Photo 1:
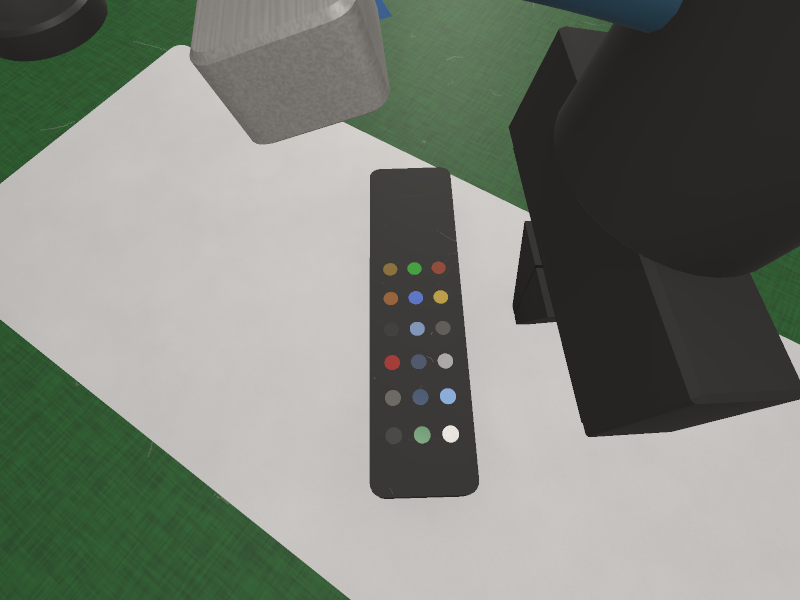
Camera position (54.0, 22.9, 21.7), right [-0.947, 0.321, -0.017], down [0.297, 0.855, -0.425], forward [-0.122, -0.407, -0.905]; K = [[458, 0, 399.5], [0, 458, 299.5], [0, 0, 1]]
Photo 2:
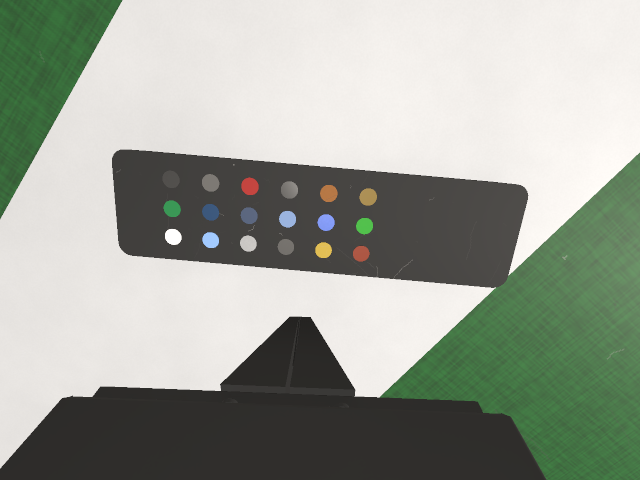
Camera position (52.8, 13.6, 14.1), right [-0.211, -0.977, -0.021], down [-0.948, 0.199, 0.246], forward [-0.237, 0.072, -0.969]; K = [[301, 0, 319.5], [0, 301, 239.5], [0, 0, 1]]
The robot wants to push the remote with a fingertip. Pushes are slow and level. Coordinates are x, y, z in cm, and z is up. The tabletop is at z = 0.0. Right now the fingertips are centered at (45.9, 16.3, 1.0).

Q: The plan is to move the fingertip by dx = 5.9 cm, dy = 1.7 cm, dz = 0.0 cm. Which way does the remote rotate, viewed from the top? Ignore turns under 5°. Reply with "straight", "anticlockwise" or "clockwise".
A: clockwise

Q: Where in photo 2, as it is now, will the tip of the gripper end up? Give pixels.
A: (232, 207)

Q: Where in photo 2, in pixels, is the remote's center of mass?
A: (317, 217)

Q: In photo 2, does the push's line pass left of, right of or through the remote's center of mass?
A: Left of it
